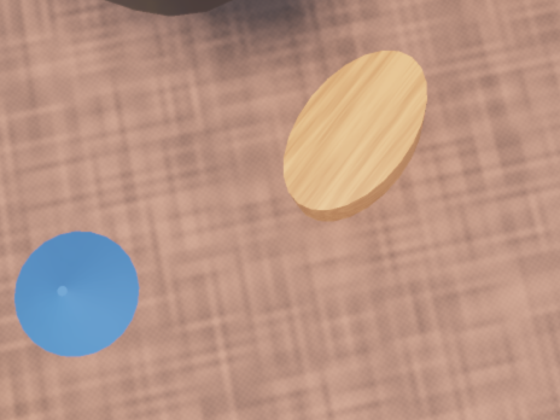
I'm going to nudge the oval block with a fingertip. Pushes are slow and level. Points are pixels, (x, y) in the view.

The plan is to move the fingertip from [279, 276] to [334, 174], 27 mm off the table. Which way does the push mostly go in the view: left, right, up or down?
up

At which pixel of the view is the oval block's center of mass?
[357, 138]

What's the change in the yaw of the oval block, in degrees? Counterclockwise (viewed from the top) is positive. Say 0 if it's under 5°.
0
